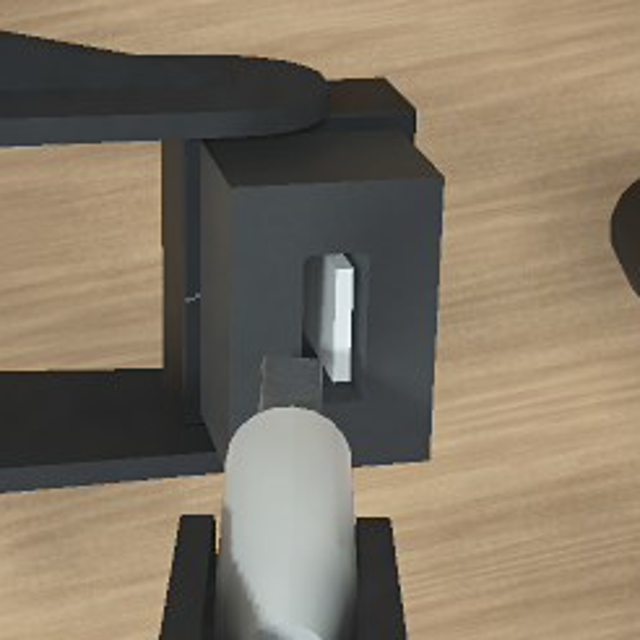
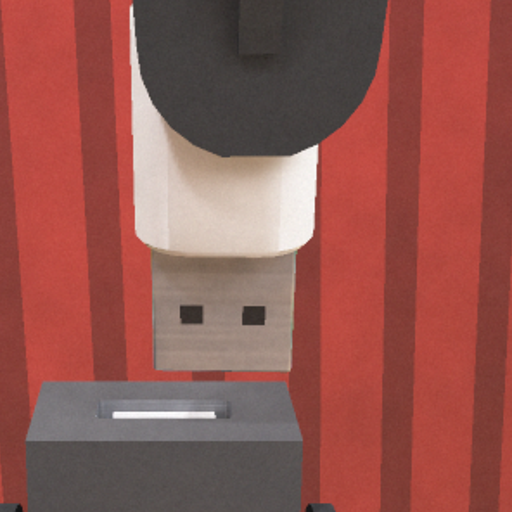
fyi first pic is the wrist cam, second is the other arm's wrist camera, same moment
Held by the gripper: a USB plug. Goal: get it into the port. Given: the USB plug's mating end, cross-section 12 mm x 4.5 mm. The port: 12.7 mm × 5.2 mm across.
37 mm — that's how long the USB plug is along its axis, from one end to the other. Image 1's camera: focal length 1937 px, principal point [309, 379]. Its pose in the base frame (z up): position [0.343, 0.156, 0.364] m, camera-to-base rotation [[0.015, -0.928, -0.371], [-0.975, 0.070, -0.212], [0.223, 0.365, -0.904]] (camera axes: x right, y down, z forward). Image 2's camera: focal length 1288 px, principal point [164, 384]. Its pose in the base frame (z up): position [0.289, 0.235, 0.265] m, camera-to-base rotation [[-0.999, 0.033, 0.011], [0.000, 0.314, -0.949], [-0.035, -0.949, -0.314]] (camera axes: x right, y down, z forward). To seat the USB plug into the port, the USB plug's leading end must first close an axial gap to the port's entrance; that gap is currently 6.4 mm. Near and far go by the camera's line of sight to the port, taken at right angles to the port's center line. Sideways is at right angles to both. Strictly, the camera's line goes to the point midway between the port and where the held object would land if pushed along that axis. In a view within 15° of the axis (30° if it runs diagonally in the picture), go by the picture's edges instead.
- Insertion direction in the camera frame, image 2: [0.00, 0.95, 0.31]
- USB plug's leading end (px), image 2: [222, 360]
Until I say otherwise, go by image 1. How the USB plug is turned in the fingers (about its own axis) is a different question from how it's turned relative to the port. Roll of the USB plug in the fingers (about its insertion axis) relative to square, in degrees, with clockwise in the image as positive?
3°
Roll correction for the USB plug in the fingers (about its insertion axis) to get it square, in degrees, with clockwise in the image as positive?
-3°
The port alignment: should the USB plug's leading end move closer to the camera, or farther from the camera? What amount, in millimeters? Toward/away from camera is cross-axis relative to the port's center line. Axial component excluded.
Closer, 2.1 mm
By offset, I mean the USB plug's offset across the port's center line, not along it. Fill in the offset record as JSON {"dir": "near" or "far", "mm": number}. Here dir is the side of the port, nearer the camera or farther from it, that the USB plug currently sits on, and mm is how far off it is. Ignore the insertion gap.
{"dir": "far", "mm": 2.1}
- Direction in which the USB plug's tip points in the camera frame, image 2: [0.01, 0.86, 0.52]
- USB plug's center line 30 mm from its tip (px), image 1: [283, 630]
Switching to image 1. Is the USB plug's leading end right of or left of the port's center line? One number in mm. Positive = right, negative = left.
-7.0
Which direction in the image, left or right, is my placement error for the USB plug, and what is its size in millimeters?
Left, 7.0 mm
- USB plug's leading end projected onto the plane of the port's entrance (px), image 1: [269, 394]
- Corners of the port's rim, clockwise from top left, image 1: [303, 256], [369, 252], [363, 401], [300, 406]
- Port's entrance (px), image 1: [334, 330]
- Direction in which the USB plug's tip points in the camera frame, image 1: [0.00, -0.39, 0.92]
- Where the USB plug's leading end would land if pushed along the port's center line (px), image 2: [221, 427]
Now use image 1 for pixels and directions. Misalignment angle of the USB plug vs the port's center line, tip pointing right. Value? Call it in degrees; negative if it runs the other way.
11
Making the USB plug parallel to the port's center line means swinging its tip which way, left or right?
Left
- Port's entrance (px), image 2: [164, 409]
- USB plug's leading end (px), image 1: [287, 428]
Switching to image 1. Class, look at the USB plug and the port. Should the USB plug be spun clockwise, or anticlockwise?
anticlockwise
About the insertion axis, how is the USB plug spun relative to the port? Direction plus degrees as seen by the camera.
CW 3°
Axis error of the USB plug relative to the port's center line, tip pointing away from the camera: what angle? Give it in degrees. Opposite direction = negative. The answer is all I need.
7
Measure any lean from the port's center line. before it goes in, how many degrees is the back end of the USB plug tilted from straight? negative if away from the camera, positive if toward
+7°
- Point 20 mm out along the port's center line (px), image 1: [402, 438]
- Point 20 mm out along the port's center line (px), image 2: [164, 197]
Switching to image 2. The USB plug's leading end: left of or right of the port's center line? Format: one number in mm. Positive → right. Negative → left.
5.3
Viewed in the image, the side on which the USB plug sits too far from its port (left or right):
Right
